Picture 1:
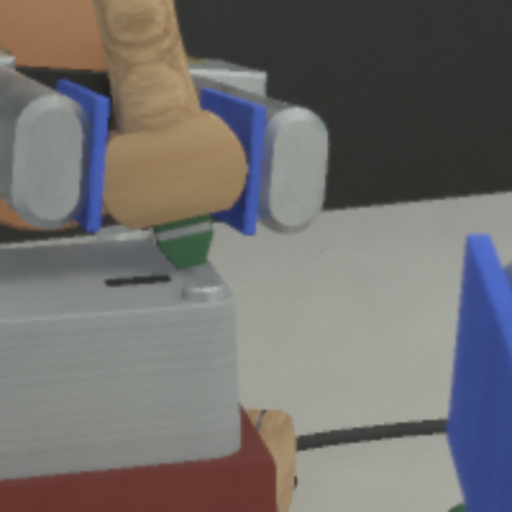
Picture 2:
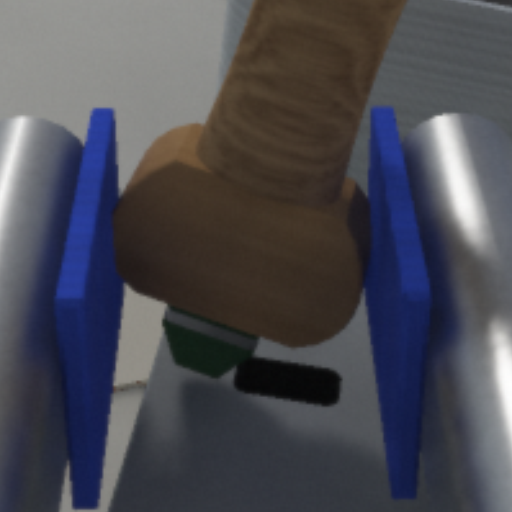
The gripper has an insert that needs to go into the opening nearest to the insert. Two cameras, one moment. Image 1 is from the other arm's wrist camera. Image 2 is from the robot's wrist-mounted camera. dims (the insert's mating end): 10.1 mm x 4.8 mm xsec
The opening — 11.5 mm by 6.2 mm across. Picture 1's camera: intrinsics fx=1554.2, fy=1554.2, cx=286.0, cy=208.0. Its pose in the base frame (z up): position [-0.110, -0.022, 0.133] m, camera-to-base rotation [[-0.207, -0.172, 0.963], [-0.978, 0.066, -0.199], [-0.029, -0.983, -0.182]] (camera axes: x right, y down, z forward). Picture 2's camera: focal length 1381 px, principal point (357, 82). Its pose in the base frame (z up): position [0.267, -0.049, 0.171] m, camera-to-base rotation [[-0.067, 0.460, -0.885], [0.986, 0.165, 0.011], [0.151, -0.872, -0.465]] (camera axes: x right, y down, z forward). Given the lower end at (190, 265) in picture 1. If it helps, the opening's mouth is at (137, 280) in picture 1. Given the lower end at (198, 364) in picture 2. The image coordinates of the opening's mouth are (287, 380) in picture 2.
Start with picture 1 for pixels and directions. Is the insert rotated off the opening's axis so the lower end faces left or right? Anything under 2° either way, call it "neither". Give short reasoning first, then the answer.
Lower end at (190, 265)
30 mm back along its center line: (154, 98)
If it were straight, that would be at (183, 94)
The difference has a component of 29.7 px left
At about 5.87 px/mm, that's 29.7 / 5.87 = 5.1 mm
Its rear end leans asin(5.1 / 30) = 10° that way, so its lower end points right
So: right
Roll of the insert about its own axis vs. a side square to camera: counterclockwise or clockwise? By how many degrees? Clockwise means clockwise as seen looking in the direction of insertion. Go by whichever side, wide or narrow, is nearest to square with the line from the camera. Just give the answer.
counterclockwise, 2°
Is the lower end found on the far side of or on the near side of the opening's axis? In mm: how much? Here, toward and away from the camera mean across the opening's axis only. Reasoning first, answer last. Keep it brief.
Picture 1: lower end at (190, 265), opening at (137, 280)
Picture 2: lower end at (198, 364), opening at (287, 380)
Let g be the gap along the axis, d the offset away from picture 1's camera, and s the offset to the right in picture 1
s ≈ 9.3 mm
In picture 1 it looks 2.2 mm out along the axis: 0.97 g + 0.22 d = 2.2
In picture 2 it looks 0.1 mm out along the axis: 0.76 g - 0.64 d + 0.08 s = 0.1
Solving: g = 1.6 mm, d = 2.9 mm
So: far side, 2.9 mm
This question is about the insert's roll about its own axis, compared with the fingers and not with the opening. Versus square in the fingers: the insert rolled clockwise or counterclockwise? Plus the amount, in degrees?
clockwise, 12°
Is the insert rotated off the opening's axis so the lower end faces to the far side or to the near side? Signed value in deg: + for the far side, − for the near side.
+2
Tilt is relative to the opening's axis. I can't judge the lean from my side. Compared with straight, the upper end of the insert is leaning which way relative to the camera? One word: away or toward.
toward
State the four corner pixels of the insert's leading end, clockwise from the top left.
(176, 267), (204, 260), (205, 263), (177, 270)
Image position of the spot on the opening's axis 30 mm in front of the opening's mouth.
(129, 107)
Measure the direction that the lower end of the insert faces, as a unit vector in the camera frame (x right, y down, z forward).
[0.19, 0.96, 0.22]
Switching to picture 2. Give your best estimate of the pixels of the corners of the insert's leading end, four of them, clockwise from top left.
(178, 350), (223, 365), (218, 380), (173, 363)
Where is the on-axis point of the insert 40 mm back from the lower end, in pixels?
(312, 44)
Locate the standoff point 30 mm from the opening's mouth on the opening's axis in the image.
(327, 142)
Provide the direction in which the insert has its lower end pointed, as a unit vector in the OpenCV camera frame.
[-0.32, 0.83, 0.45]
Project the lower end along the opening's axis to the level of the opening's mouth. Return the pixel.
(196, 376)
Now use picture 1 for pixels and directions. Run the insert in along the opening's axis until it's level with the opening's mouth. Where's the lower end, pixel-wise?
(191, 274)
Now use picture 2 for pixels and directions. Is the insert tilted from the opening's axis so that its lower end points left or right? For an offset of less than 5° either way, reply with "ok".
left
